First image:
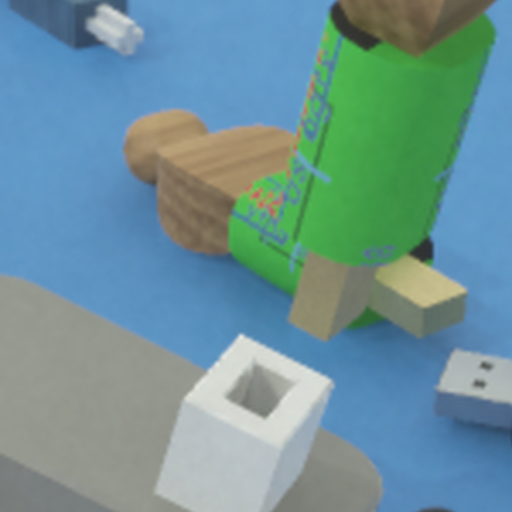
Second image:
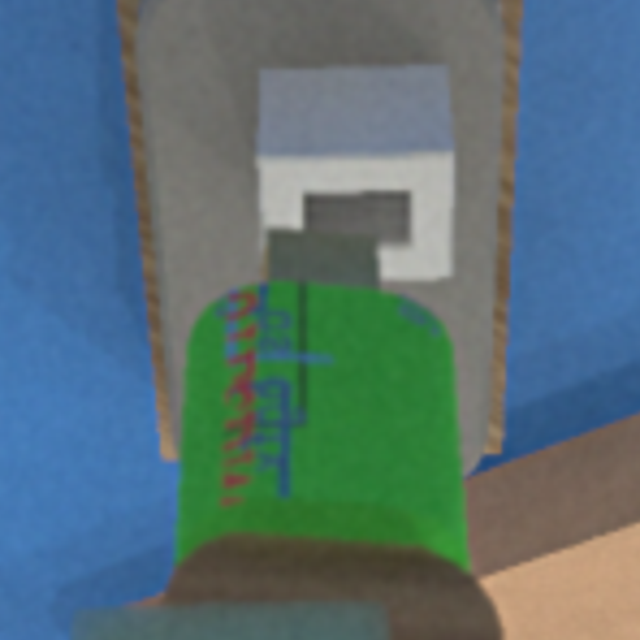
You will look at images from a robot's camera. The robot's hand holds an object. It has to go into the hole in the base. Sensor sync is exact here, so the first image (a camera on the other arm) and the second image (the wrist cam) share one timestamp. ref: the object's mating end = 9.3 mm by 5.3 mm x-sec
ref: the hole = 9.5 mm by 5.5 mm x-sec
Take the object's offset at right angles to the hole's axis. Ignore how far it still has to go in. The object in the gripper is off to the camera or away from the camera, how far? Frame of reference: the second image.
To the camera, 3.8 mm.

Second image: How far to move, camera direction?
3.8 mm away from the camera.

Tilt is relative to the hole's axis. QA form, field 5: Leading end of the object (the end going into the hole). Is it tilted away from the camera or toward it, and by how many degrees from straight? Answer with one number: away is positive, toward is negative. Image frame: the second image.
-3°

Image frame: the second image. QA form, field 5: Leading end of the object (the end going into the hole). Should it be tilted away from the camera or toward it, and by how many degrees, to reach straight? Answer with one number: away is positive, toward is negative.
3°

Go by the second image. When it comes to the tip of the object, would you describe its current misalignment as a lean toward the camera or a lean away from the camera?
Toward

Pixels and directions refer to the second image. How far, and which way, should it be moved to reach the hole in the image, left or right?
3.3 mm right

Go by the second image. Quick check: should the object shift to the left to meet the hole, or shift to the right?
It should shift to the right.

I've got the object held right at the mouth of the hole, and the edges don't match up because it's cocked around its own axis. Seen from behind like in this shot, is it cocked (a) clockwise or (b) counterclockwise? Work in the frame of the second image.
a
